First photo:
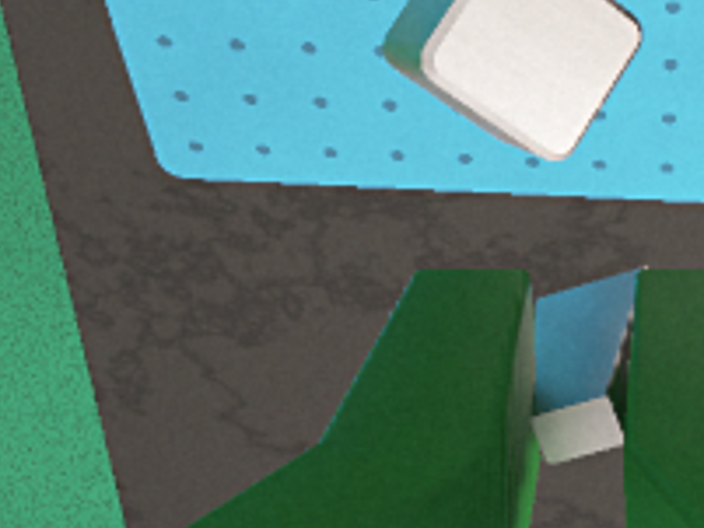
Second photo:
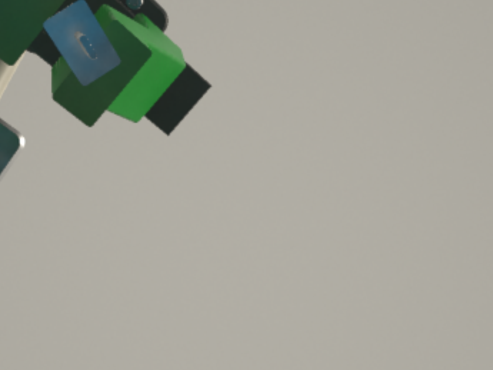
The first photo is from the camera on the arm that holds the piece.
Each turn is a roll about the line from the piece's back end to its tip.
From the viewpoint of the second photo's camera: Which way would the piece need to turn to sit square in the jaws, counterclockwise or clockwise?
Counterclockwise

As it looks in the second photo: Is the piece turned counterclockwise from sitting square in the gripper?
No

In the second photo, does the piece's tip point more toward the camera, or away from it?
Toward
